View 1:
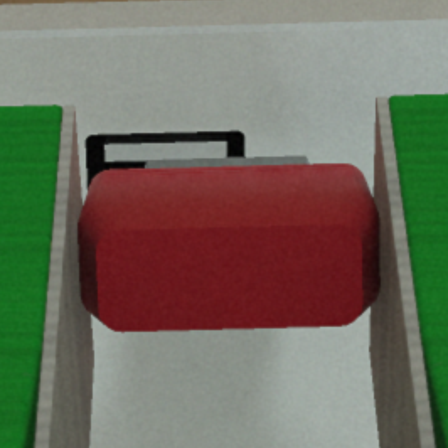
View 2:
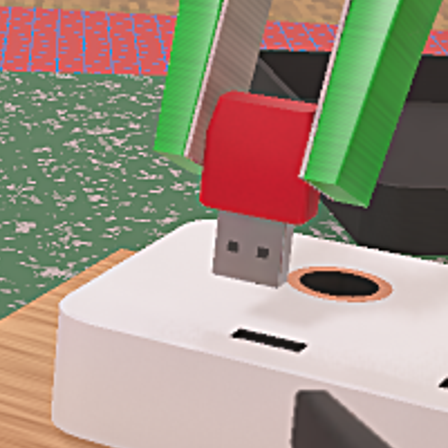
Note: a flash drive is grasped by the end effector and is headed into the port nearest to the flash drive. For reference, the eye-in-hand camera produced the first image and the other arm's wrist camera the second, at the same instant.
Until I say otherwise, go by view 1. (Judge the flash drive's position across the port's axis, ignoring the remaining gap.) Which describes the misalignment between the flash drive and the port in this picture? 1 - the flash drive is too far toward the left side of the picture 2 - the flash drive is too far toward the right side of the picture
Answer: 2
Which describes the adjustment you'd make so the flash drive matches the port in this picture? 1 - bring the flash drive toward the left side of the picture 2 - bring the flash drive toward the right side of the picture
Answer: 1
